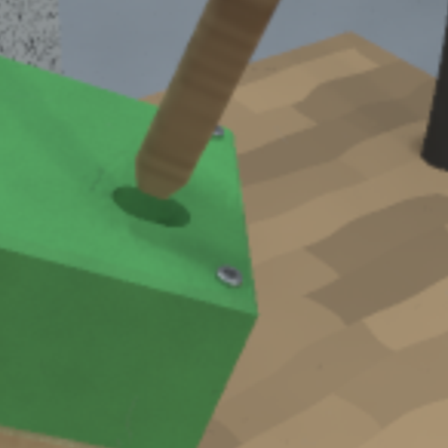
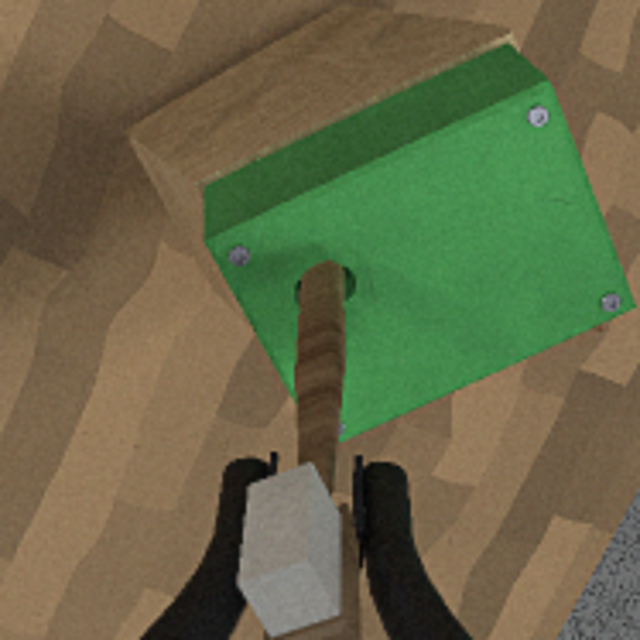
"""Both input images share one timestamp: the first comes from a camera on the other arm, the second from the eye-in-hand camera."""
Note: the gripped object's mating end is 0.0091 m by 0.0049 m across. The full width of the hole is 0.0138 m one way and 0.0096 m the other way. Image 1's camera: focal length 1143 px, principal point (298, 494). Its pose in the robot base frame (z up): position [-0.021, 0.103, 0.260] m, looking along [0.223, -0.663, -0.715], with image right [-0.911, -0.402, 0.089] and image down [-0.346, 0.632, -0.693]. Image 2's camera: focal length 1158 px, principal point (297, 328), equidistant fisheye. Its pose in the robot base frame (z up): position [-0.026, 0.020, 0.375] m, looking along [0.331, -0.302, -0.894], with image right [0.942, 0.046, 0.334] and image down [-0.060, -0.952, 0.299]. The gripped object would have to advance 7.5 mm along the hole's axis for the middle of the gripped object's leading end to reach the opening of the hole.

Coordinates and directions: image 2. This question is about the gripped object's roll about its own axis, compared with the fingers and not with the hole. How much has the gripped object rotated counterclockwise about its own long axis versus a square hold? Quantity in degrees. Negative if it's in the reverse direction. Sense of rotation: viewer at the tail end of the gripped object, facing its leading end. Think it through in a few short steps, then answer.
Across its leading end, its midline runs from (310, 273) to (334, 263)
Square in the fingers, that would run from (309, 268) to (335, 269)
So it's rolled about 26° counterclockwise
Answer: 26
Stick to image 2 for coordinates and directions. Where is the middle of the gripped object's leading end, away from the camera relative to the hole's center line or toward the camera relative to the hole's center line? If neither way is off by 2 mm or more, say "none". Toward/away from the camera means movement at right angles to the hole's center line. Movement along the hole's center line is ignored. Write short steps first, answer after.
Image 2: leading end at (322, 268), hole at (324, 289)
Image 1: leading end at (152, 190), hole at (151, 206)
Let g be the gap along the axis, d the offset away from image 2's camera, and s the offset to the right in image 2
s ≈ 0.5 mm
In image 2 it looks -4.1 mm out along the axis: 0.42 g + 0.91 d = -4.1
In image 1 it looks 2.4 mm out along the axis: 0.86 g + 0.5 d + 0.02 s = 2.4
Solving: g = 7.4 mm, d = -7.9 mm
Answer: toward
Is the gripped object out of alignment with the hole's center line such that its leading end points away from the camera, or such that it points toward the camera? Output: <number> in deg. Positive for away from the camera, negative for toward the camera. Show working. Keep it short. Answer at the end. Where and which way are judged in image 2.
If it were straight, the gripped object would be seen about 24° from end-on
It's seen about 23° from end-on
Its tail end leans 24 - 23 = 1° toward the camera, so its leading end points away from the camera
Answer: 1
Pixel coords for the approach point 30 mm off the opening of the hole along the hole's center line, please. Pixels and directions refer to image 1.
(210, 43)
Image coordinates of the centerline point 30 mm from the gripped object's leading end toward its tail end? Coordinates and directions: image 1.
(231, 25)
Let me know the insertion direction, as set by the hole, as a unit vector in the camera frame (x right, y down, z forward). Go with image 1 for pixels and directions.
[-0.38, 0.67, 0.64]
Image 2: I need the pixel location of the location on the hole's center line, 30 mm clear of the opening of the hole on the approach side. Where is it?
(338, 354)
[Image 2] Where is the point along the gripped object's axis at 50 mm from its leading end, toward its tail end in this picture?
(319, 386)
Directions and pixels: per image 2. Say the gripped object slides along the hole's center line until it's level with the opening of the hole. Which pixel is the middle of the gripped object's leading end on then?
(319, 254)
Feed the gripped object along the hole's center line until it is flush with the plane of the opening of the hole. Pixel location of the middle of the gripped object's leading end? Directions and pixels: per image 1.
(138, 228)
